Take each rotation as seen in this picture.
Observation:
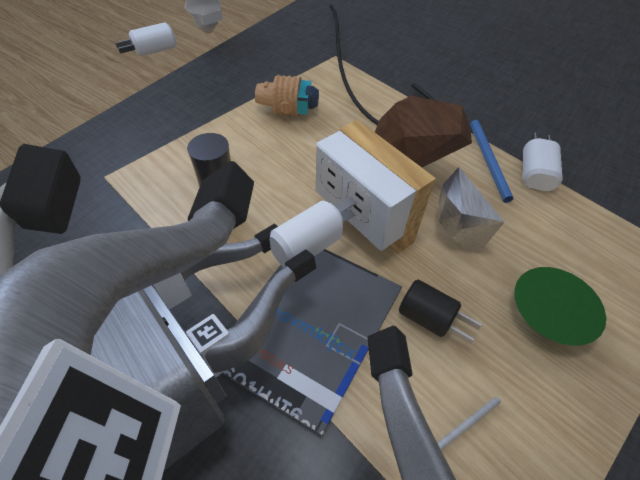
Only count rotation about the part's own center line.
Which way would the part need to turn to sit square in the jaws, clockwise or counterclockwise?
Counterclockwise
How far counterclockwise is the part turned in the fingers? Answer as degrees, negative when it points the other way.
-13
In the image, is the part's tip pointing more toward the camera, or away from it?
Away
